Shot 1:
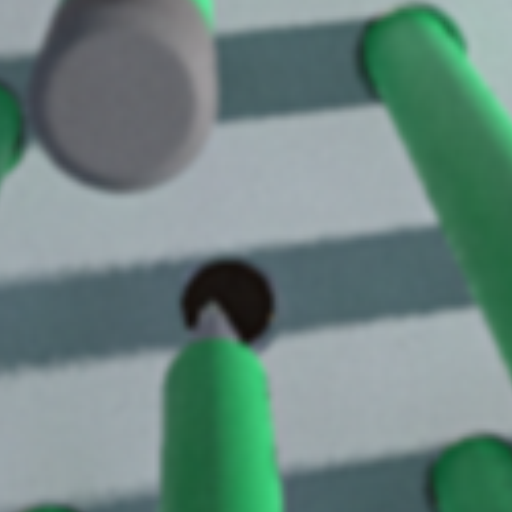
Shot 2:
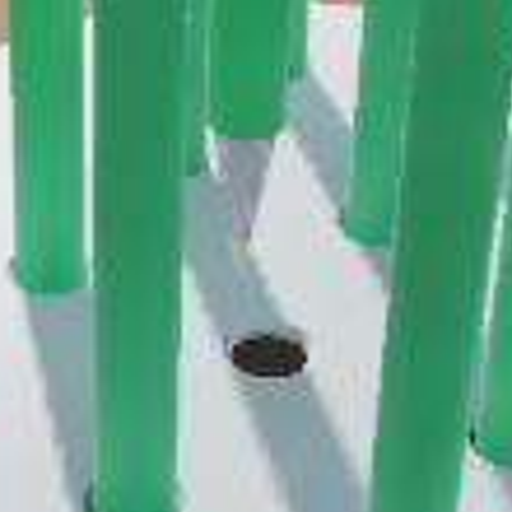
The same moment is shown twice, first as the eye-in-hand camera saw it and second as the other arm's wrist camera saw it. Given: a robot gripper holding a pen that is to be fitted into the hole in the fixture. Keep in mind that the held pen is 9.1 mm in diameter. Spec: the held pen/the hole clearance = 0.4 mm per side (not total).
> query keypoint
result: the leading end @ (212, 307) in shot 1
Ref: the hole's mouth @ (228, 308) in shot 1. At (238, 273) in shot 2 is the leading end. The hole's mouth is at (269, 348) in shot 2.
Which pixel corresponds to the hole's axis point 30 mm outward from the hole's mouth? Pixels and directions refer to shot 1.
(235, 422)
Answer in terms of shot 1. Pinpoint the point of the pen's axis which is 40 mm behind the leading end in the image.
(219, 483)
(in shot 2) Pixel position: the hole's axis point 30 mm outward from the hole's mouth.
(281, 142)
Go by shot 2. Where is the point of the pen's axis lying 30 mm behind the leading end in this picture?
(249, 53)
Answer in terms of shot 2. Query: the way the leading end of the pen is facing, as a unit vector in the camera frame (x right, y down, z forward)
[-0.04, 0.85, 0.53]
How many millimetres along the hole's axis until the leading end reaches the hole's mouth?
13.0 mm
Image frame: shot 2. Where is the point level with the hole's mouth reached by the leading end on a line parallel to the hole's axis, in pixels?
(234, 359)
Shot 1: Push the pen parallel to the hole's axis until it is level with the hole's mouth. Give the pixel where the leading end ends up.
(210, 265)
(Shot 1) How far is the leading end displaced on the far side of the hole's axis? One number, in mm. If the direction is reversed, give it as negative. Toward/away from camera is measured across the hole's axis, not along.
-4.7
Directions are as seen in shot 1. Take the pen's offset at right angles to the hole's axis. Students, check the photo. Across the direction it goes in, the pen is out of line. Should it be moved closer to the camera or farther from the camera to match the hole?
Farther
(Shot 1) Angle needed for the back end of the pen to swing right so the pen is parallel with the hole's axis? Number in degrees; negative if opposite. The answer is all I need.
0
